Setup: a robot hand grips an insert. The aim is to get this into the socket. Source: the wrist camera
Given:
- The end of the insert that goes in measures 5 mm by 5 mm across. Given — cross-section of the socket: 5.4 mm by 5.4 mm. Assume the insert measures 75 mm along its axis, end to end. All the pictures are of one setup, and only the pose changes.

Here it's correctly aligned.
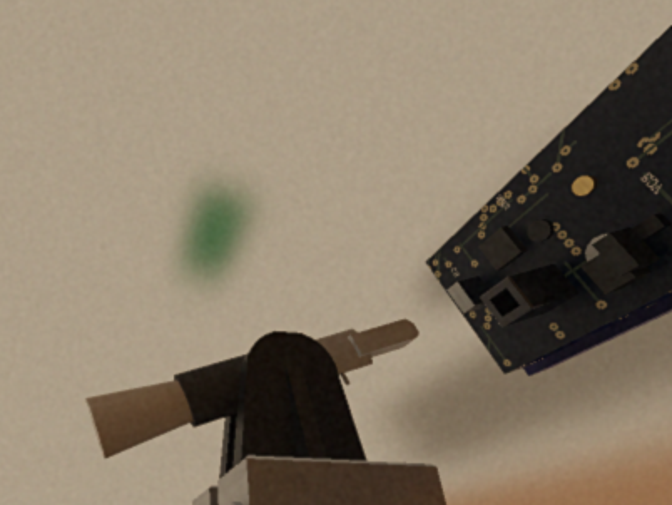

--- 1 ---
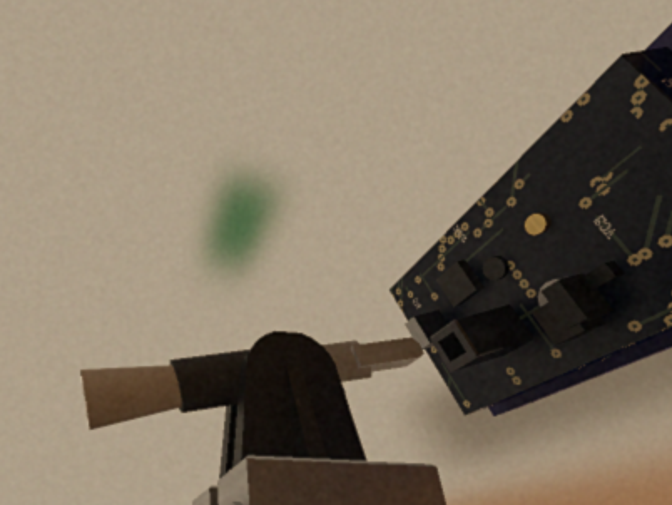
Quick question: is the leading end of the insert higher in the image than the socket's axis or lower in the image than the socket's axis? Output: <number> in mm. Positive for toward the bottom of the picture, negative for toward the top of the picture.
-1.3

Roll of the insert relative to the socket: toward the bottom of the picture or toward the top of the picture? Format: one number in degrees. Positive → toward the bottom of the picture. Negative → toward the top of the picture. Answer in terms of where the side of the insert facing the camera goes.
-1

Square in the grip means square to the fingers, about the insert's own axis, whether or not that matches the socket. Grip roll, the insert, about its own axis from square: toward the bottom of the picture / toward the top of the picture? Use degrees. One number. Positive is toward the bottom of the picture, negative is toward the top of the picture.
0

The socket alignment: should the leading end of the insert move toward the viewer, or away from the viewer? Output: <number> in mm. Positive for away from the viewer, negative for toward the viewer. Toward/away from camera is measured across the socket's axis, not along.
-1.3

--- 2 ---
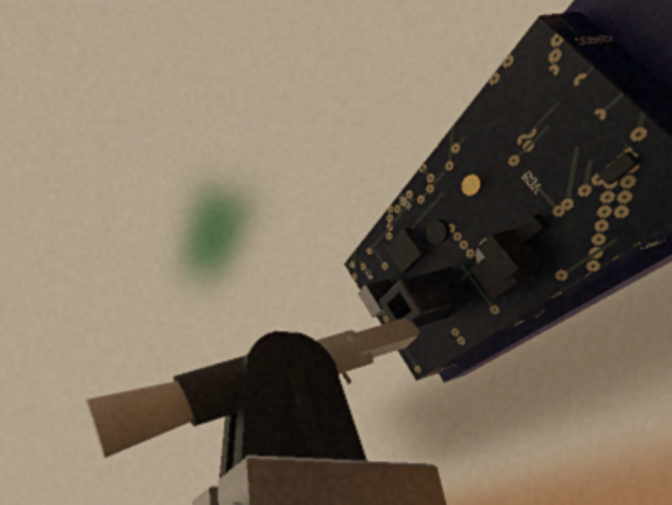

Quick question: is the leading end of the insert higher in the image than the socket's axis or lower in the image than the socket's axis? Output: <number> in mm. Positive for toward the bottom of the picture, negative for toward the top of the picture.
6.1

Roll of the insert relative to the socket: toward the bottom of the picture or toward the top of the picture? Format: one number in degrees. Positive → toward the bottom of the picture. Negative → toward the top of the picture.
-6

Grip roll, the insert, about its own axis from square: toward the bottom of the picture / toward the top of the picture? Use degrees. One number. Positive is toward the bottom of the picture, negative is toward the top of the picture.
-6

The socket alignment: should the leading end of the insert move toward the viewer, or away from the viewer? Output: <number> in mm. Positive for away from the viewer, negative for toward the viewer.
2.0

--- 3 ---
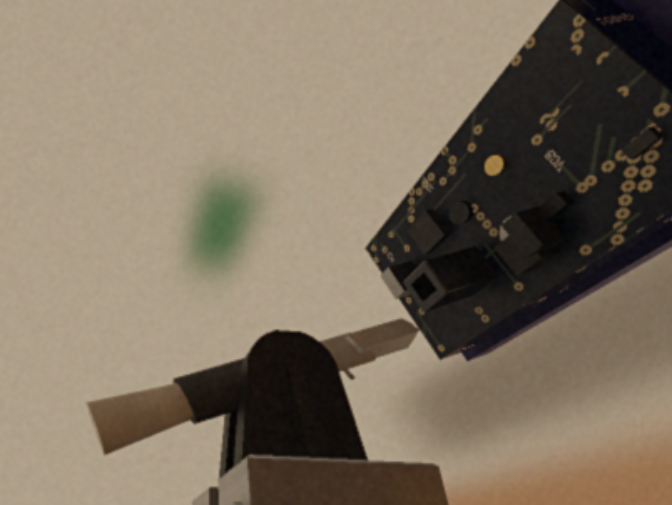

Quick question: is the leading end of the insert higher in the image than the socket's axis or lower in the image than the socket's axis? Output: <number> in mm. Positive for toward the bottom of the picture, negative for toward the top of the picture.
8.9

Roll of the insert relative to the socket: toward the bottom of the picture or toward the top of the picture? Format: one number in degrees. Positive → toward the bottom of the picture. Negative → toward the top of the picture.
-19

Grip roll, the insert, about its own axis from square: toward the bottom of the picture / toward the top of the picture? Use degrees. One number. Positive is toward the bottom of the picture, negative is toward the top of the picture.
-19

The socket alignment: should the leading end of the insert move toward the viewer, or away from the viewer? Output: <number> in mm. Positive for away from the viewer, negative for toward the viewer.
2.8

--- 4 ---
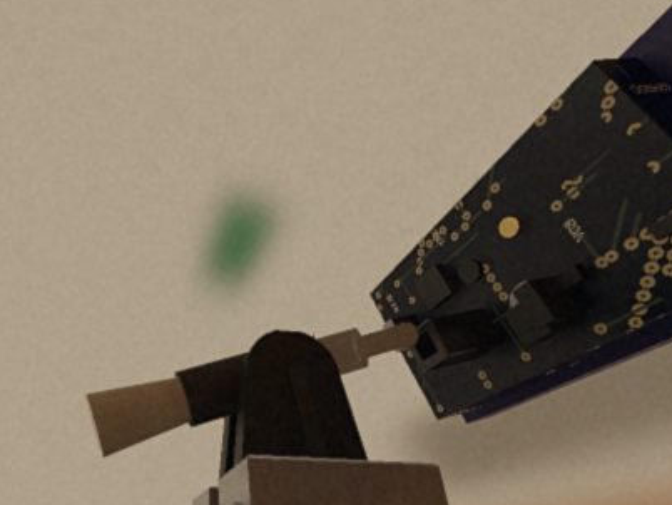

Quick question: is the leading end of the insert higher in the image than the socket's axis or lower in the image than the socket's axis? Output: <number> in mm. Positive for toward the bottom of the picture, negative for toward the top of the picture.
-3.7

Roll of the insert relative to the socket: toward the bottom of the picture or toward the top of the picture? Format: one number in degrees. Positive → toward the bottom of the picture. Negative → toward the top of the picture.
19

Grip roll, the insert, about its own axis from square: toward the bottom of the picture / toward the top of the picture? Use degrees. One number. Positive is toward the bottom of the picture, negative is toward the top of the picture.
19

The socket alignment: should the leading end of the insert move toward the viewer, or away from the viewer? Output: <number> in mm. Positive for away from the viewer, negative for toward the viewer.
-1.1

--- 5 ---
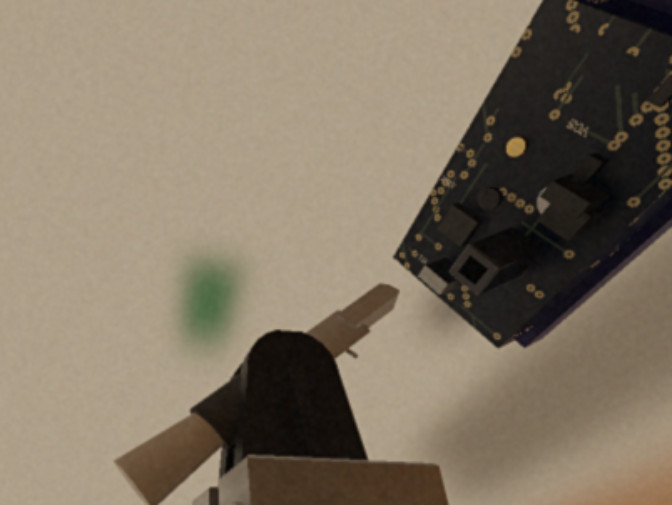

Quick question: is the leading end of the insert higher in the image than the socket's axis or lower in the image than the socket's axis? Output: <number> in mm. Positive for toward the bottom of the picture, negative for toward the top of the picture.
-2.8

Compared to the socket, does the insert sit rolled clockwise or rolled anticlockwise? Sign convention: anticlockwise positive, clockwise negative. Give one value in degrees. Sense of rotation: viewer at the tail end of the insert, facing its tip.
9

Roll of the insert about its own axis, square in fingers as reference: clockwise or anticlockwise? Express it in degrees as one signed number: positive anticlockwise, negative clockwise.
21

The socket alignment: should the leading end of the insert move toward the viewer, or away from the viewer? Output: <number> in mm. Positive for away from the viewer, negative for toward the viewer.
-2.4

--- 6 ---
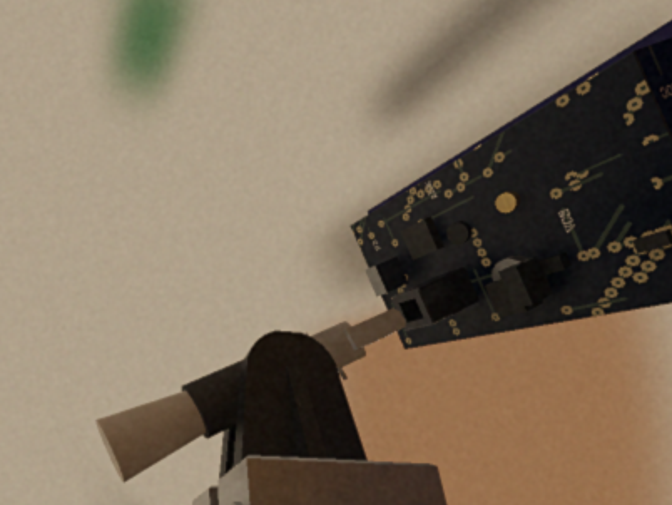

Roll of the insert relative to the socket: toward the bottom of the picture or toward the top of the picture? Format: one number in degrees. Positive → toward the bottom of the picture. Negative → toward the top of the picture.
-12

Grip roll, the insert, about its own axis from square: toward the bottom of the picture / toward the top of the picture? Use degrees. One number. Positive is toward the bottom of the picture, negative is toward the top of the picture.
8

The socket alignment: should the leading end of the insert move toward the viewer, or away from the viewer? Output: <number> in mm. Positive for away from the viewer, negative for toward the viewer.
2.9
